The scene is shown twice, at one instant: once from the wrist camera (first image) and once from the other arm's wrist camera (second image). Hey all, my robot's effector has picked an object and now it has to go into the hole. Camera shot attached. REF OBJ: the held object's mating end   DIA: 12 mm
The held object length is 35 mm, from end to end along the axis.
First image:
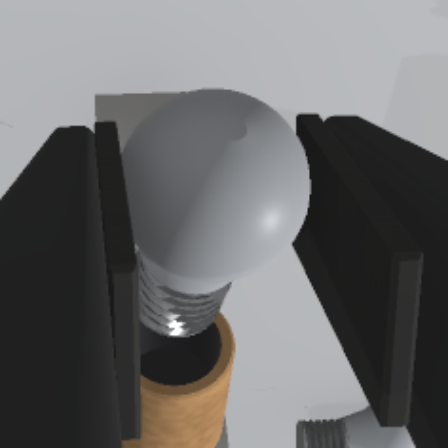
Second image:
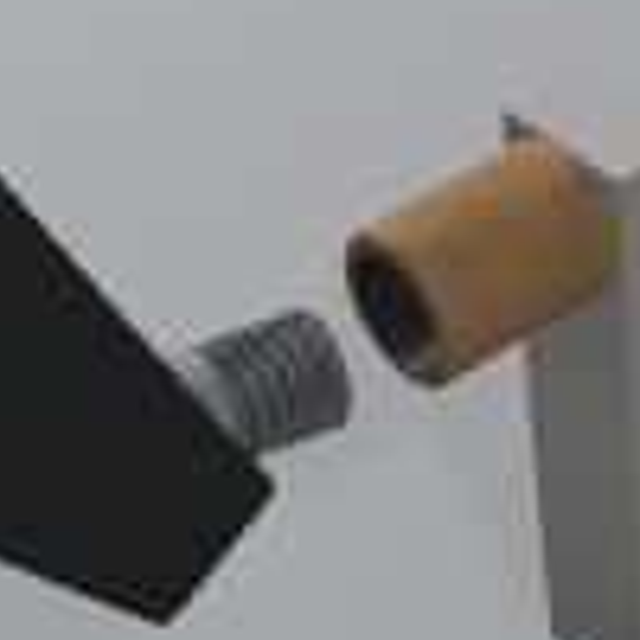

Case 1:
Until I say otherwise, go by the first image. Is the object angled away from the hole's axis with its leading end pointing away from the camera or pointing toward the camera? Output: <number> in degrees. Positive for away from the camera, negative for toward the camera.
5
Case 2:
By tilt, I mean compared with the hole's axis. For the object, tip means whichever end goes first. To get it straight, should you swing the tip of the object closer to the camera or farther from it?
closer
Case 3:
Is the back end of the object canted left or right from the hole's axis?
Right
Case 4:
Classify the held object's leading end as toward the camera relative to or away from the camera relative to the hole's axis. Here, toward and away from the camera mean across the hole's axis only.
Away
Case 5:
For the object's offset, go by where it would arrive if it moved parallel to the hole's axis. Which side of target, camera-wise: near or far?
Far.
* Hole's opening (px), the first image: (172, 342)
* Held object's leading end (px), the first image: (174, 296)
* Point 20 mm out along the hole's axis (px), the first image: (179, 251)
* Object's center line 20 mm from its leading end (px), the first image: (203, 210)
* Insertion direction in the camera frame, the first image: [0.00, 0.64, 0.77]
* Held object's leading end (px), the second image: (321, 367)
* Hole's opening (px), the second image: (394, 312)
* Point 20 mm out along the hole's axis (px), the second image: (219, 415)
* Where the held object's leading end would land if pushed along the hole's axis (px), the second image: (396, 323)
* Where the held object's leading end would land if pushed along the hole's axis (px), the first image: (171, 333)
